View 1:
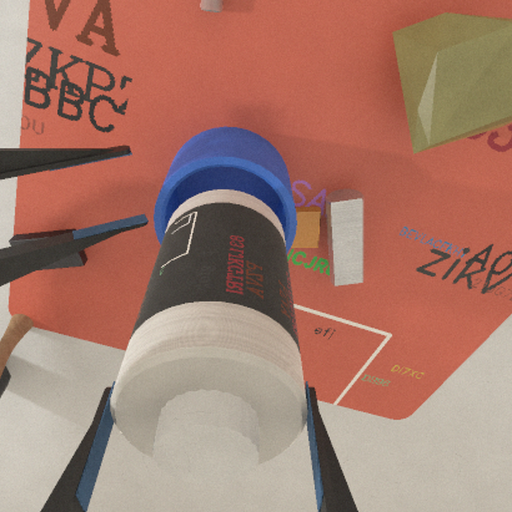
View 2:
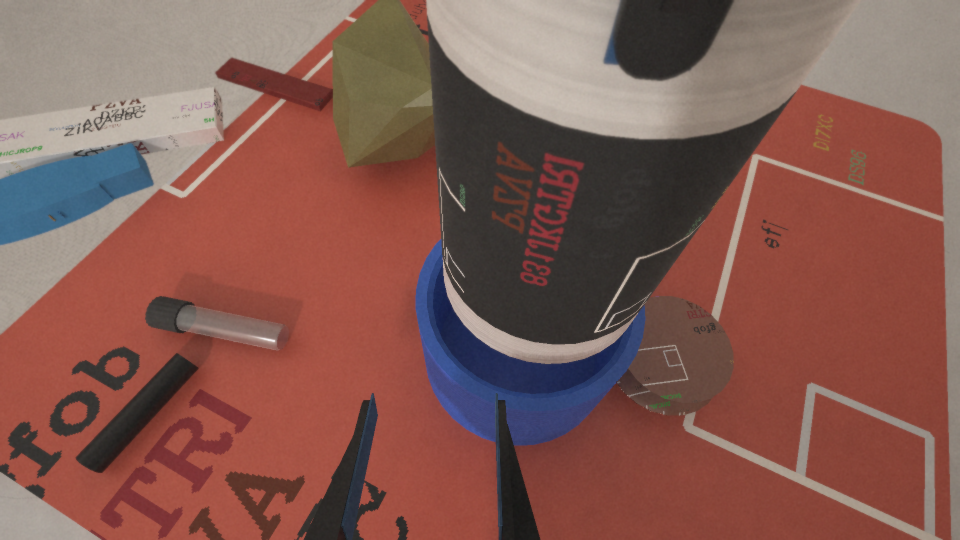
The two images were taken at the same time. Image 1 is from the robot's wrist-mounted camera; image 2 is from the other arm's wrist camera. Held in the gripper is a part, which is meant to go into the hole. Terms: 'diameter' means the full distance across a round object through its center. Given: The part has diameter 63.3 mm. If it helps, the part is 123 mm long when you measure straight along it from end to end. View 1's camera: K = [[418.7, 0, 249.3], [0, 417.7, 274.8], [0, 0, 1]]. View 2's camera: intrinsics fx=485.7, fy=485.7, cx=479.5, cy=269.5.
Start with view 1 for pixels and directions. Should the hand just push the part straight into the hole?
Yes. It's lined up and straight, so push it straight in.
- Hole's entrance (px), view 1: x=225, y=226
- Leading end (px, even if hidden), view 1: x=225, y=242
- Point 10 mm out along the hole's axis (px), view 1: x=224, y=235
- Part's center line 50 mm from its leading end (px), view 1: x=220, y=301
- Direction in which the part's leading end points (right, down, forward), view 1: [0.00, -0.58, 0.81]
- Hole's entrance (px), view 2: x=530, y=295
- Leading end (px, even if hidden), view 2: x=541, y=272
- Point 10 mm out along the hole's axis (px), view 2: x=534, y=281
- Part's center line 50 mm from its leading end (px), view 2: x=571, y=165
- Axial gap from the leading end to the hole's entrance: 15.2 mm
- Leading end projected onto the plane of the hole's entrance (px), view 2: x=535, y=294
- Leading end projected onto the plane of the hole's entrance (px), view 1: x=226, y=228
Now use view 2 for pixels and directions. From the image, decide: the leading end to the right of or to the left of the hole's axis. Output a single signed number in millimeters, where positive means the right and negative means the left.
1.6
